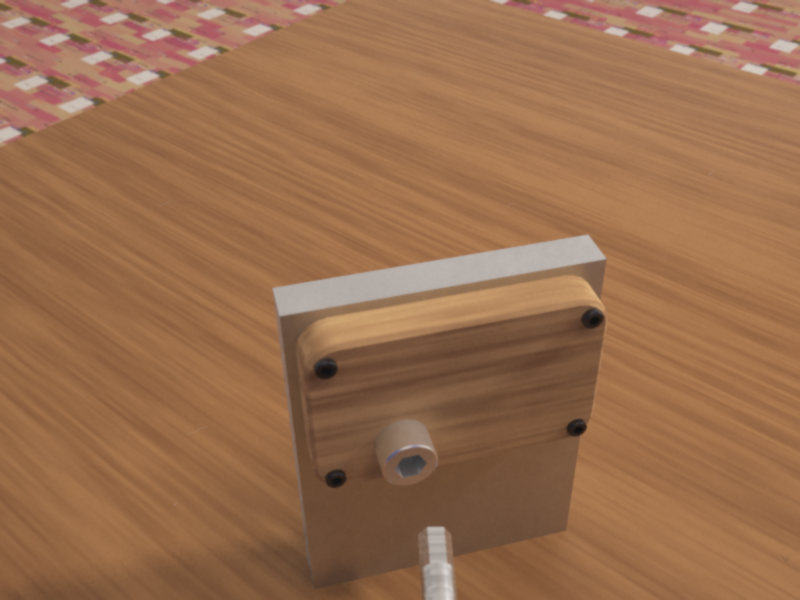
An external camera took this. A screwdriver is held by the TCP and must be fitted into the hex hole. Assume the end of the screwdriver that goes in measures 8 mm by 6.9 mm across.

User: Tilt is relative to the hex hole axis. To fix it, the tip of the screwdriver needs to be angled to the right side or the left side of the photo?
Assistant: It needs to be angled to the left side.

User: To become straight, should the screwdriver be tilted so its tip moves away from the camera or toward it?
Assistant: It should be tilted so its tip moves away from the camera.
